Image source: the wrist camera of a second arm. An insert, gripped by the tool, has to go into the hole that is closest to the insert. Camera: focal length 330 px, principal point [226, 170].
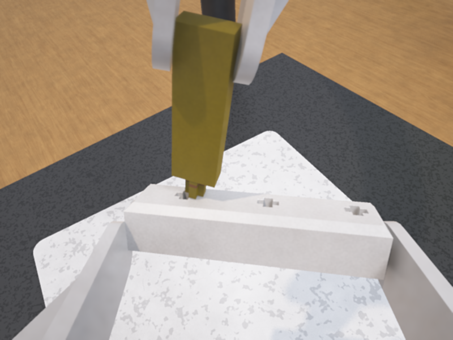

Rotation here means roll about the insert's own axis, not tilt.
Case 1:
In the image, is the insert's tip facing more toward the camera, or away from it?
Away
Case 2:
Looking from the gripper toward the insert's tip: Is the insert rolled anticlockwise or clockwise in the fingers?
Clockwise
